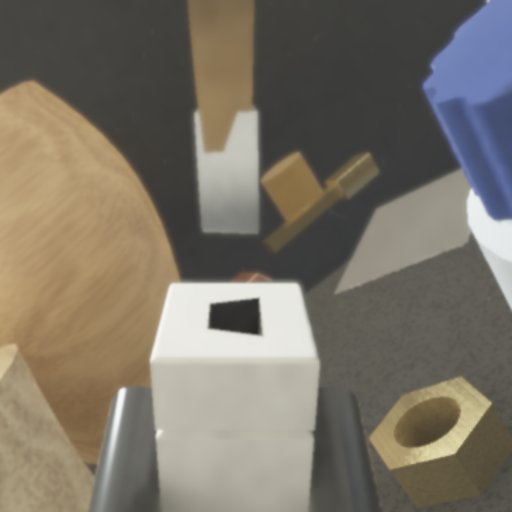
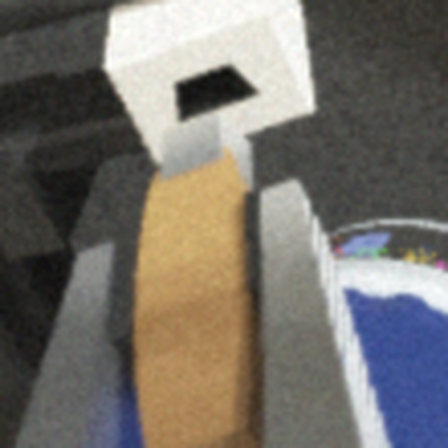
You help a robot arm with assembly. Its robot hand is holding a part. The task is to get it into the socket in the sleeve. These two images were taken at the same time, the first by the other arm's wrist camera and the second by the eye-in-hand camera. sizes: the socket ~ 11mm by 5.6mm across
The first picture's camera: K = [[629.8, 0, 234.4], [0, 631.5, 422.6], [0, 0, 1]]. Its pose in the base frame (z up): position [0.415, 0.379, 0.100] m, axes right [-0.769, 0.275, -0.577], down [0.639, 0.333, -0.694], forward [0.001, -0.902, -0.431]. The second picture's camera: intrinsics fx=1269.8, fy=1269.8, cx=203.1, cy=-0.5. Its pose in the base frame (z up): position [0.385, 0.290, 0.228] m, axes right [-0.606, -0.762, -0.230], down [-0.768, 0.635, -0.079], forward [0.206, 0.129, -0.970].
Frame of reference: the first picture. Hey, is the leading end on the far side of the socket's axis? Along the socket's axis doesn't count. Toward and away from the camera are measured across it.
no

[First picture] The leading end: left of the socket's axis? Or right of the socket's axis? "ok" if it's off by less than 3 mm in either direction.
ok

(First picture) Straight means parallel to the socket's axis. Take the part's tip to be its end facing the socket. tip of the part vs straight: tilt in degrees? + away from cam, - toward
-2°

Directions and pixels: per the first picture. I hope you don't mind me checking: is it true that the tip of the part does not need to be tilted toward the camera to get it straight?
Yes
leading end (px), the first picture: (230, 222)
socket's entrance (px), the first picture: (234, 315)
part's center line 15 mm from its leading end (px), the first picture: (223, 37)
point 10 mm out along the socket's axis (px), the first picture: (234, 217)
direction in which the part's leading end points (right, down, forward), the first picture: [0.04, 0.87, 0.49]
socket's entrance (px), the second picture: (210, 91)
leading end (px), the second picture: (198, 139)
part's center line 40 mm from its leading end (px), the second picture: (204, 391)
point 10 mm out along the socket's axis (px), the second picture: (211, 138)
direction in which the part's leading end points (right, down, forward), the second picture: [-0.02, -0.43, 0.90]
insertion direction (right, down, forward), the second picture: [0.00, -0.47, 0.88]
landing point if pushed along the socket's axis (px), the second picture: (198, 92)
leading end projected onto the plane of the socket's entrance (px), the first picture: (230, 320)

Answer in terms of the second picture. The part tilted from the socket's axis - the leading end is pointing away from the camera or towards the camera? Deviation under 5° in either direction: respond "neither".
neither
